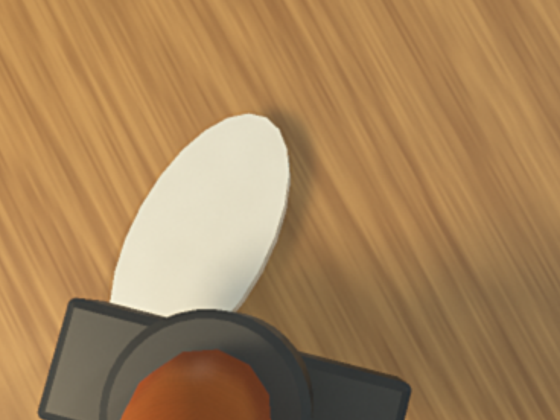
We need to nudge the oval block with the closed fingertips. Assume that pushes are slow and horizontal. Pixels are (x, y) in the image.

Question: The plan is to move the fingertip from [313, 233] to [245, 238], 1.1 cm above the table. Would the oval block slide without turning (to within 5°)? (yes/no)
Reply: yes
